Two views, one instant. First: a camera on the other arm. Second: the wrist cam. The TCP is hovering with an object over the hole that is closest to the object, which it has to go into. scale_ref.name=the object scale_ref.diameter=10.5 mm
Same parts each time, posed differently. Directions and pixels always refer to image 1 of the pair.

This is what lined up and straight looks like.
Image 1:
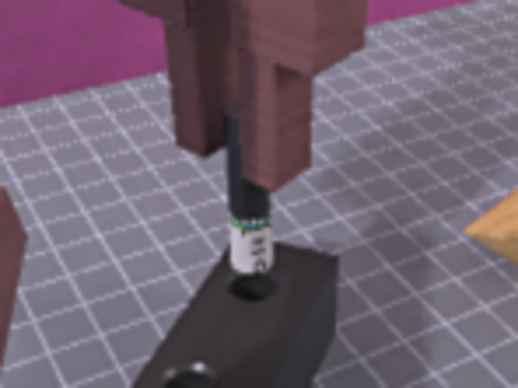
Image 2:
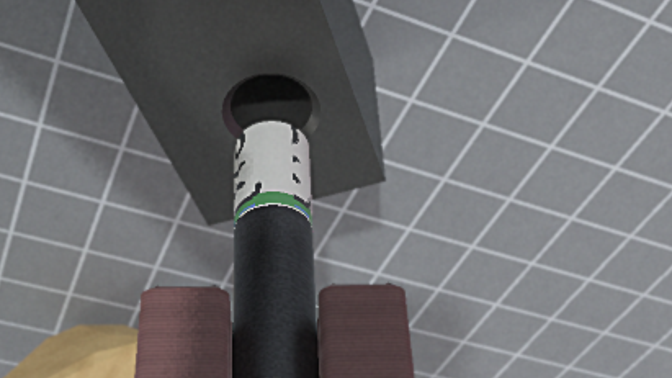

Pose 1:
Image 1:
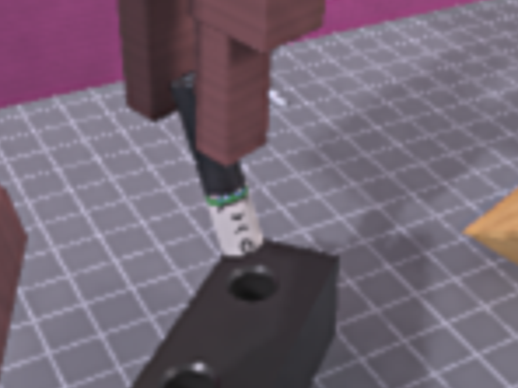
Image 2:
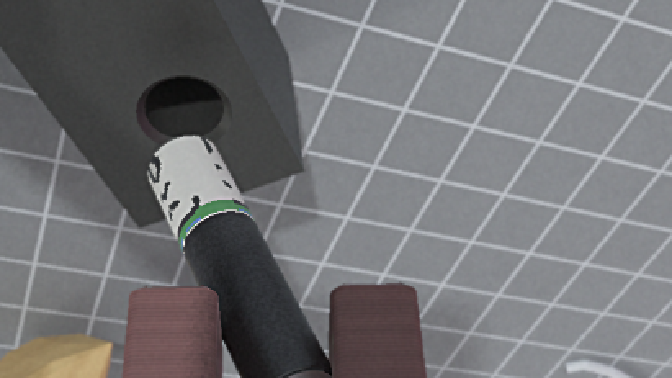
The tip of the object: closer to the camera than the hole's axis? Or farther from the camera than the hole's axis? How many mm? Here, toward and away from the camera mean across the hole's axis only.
Closer, 2.5 mm
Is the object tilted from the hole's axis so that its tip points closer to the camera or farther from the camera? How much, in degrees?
Closer, 11°
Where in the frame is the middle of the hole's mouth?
(252, 283)
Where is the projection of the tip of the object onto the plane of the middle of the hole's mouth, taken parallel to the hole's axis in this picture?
(244, 289)
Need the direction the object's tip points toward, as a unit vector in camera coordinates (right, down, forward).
[0.21, 0.85, 0.49]
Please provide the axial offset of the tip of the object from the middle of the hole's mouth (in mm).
14.7 mm

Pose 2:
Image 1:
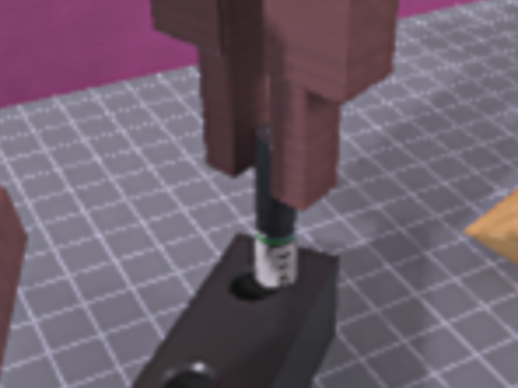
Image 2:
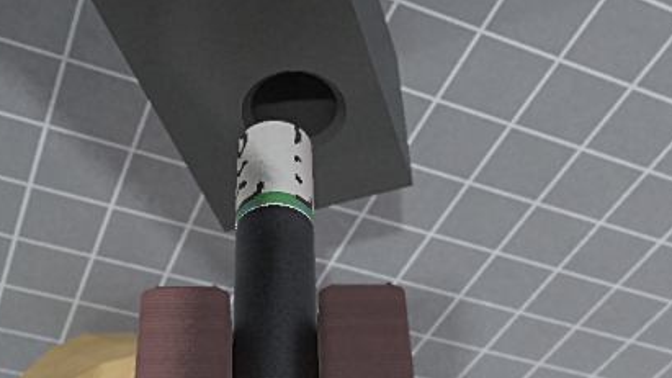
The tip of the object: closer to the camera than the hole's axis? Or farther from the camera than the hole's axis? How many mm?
Farther, 2.7 mm
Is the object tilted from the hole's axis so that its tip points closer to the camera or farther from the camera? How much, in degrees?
0°
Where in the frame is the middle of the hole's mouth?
(252, 283)
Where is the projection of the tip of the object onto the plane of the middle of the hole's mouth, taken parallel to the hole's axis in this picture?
(275, 275)
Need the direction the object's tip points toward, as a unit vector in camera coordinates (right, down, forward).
[-0.05, 0.78, 0.63]
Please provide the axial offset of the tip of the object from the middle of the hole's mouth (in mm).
0.2 mm

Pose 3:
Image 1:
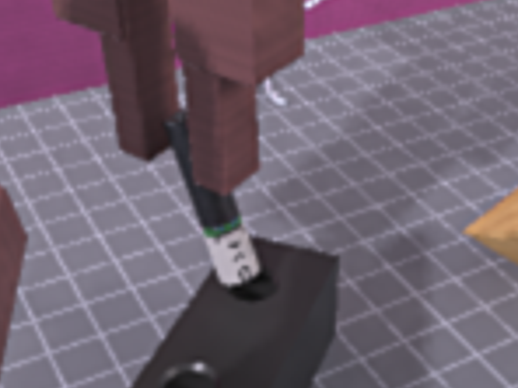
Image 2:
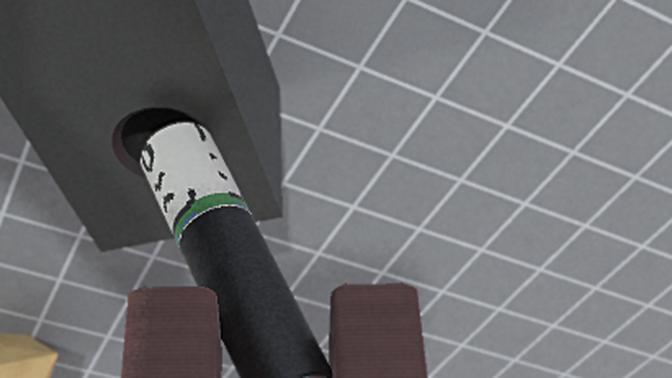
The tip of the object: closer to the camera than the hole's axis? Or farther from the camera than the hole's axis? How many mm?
Closer, 0.5 mm
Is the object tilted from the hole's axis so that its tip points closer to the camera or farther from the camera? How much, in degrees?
Closer, 15°
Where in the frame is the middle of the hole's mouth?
(252, 283)
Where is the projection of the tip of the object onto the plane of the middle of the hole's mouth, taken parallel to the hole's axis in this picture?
(240, 285)
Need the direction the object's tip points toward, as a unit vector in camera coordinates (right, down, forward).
[0.26, 0.87, 0.42]
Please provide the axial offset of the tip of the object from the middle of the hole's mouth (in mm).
3.5 mm

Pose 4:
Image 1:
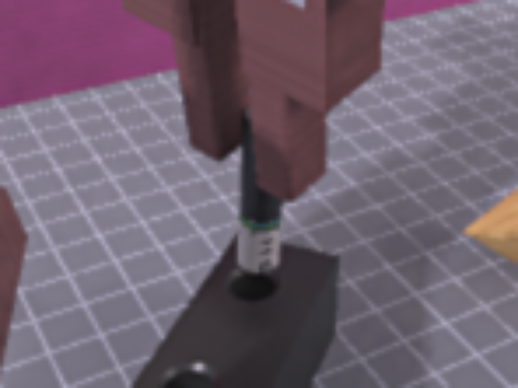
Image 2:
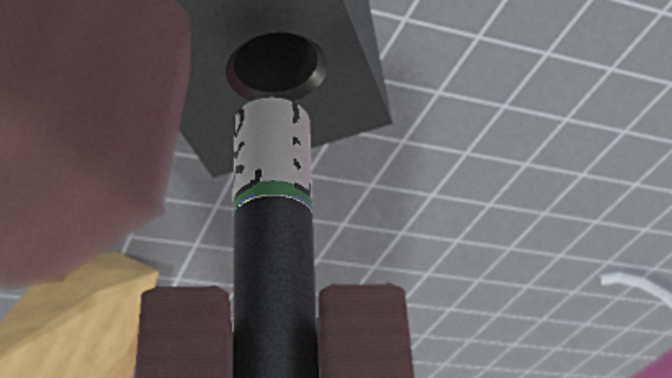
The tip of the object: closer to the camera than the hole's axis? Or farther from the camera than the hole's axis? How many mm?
Closer, 0.7 mm
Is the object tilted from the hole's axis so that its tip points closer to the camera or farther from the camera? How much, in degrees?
Farther, 4°
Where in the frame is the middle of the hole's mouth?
(252, 283)
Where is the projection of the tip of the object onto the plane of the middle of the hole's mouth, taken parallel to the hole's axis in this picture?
(258, 284)
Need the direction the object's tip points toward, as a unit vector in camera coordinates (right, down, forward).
[-0.11, 0.74, 0.67]
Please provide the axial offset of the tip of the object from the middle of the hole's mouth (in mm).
8.7 mm

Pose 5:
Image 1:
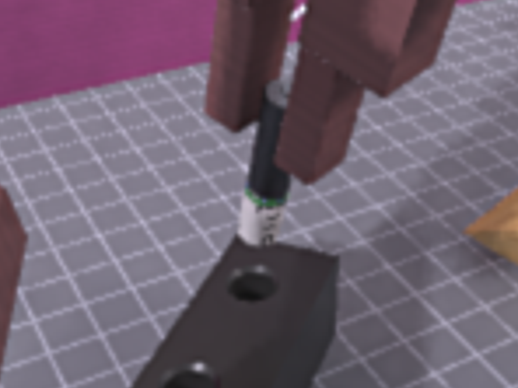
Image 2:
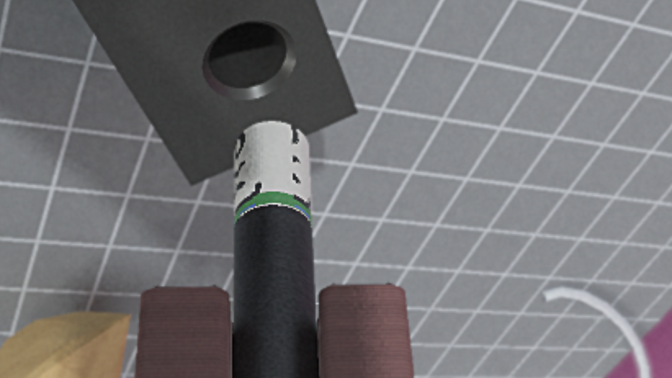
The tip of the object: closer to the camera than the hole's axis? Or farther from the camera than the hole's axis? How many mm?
Farther, 0.7 mm
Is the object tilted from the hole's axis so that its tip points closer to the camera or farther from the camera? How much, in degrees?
Farther, 10°
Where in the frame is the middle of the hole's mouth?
(252, 283)
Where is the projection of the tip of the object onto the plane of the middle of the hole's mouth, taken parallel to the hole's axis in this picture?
(259, 281)
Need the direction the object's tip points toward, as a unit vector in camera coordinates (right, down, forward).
[-0.21, 0.65, 0.73]
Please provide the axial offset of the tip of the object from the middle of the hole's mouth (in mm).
16.7 mm
